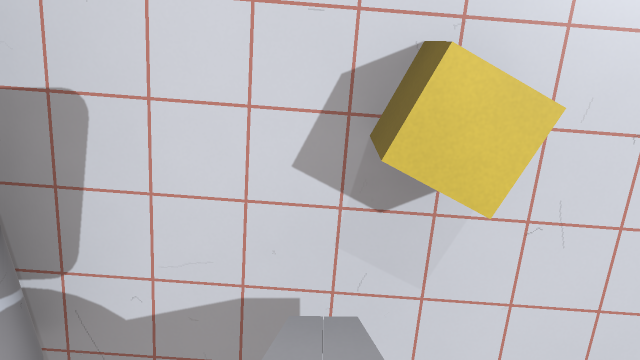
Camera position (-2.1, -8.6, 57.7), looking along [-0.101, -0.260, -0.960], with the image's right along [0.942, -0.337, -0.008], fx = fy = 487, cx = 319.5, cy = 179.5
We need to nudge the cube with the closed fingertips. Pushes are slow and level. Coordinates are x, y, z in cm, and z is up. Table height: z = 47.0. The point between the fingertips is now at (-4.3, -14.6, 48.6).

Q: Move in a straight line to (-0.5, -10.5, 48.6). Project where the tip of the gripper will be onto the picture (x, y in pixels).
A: (438, 107)

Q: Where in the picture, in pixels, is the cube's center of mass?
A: (455, 123)

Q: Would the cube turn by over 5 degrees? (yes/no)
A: yes
